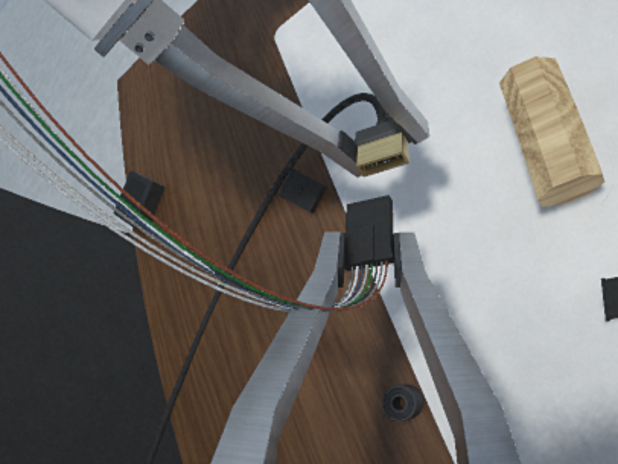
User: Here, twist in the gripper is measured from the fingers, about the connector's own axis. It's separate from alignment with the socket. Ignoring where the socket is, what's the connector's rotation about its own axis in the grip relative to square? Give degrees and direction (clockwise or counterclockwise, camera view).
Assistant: 20.8° counterclockwise
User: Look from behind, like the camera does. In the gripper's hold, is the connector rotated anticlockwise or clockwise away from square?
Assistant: It's rotated anticlockwise by 20.8 degrees.
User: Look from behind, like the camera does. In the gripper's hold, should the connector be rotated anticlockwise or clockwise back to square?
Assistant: It should be rotated clockwise by 20.8 degrees.
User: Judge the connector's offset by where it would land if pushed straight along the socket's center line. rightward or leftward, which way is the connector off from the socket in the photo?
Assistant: leftward
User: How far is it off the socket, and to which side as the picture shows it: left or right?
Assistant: 5.4 mm to the left
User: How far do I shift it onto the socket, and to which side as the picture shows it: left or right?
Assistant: 5.4 mm to the right
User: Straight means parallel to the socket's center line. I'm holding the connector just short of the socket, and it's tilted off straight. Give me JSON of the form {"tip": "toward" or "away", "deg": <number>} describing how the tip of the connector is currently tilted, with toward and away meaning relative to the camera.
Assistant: {"tip": "toward", "deg": 7.5}
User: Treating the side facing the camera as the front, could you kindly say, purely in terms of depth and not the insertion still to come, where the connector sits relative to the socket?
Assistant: Behind it
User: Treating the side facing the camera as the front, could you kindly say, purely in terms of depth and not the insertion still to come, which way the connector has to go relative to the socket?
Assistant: Toward the front
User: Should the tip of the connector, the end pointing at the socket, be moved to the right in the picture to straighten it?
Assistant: Yes
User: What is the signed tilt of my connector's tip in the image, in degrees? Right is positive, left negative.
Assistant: -2.0°
